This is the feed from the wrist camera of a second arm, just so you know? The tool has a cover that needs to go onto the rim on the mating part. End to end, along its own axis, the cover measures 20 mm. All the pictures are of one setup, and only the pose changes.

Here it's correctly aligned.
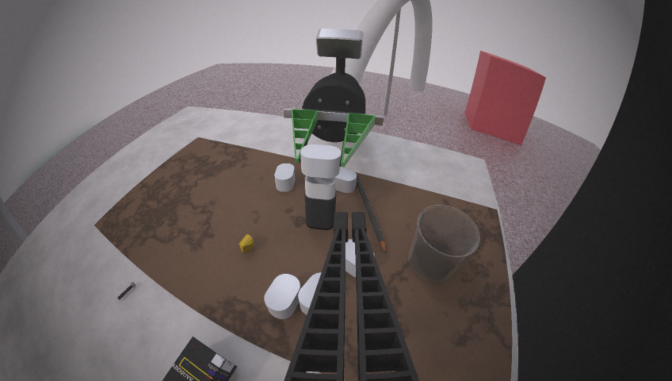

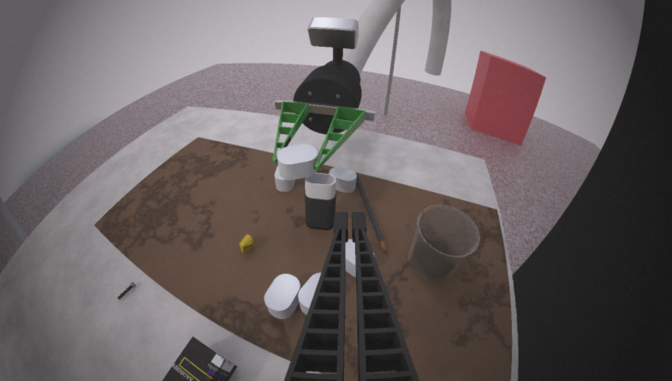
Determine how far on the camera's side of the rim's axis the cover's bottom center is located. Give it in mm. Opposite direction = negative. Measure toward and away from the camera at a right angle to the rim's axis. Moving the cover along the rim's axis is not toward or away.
-4
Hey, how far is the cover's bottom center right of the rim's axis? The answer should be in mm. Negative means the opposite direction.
-22
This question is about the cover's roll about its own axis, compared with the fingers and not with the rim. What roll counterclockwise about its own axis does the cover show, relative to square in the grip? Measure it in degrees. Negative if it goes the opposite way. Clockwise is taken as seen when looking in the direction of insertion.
31
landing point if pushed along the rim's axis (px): (298, 177)

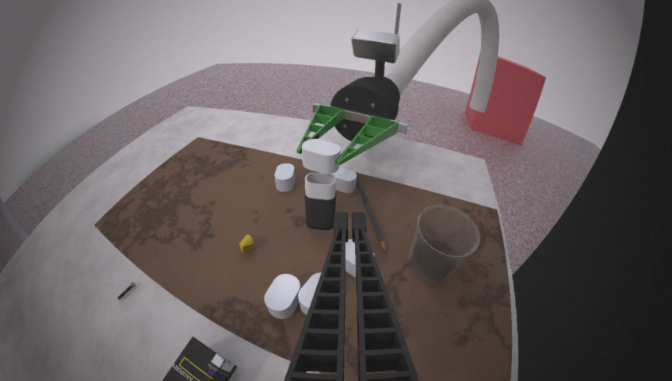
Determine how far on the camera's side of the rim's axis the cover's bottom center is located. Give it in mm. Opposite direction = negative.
-7
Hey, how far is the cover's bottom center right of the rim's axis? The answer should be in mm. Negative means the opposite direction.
0
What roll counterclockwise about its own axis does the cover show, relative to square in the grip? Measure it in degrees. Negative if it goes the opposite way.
0
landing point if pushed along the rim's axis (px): (320, 174)

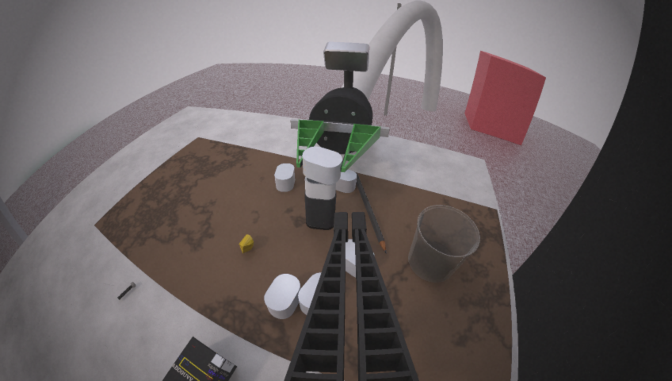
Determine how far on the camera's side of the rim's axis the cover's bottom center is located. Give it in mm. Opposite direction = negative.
2
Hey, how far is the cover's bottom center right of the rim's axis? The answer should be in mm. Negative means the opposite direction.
1
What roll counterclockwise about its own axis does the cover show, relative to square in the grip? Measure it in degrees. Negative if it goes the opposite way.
-14
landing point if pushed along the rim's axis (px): (321, 179)

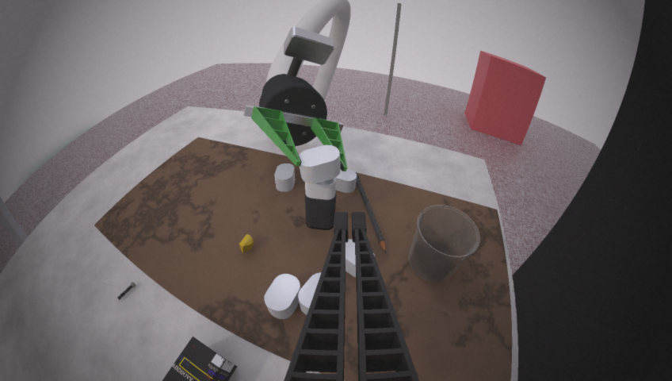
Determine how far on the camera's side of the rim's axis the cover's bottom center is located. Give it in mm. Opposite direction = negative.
8
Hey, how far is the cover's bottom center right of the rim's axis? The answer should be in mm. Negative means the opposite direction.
0
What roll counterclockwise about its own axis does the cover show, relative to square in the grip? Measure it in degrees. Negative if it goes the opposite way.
2
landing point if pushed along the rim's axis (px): (320, 183)

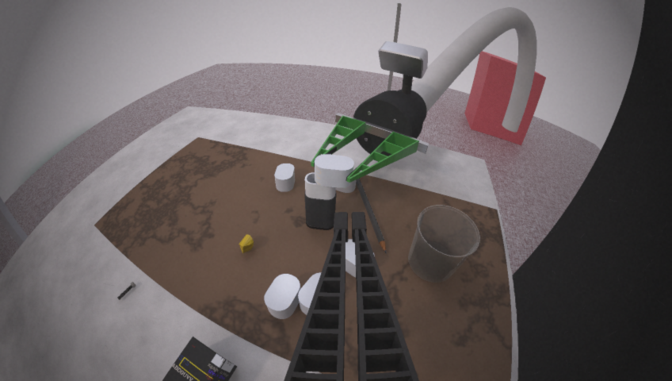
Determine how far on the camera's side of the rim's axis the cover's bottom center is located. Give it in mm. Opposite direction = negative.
1
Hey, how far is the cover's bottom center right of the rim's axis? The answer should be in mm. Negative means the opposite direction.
12
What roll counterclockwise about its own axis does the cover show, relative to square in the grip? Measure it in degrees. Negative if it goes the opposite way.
28
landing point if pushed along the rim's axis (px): (333, 179)

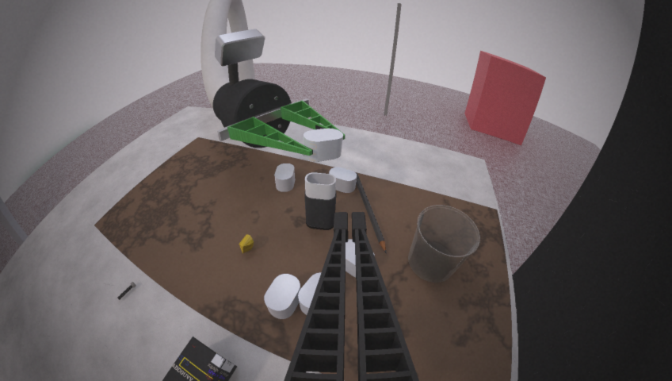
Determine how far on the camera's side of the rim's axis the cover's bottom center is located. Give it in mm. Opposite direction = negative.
-8
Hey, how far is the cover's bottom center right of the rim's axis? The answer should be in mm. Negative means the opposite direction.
1
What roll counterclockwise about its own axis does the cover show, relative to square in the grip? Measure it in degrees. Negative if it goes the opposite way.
-20
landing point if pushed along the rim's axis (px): (322, 173)

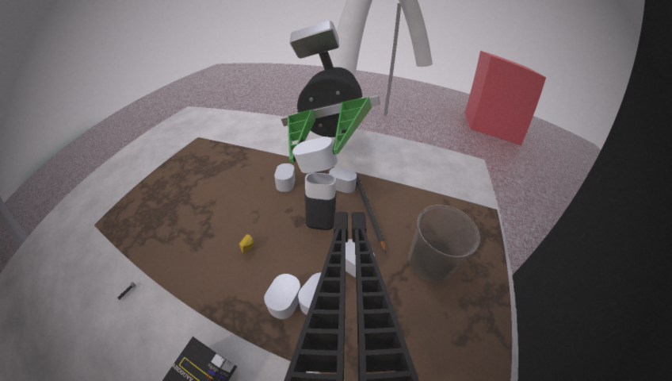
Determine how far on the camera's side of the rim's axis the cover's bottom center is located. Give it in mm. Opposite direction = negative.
2
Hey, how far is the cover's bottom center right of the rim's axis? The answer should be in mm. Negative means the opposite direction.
-1
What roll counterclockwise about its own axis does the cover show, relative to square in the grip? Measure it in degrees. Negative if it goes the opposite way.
0
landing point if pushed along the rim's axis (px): (319, 179)
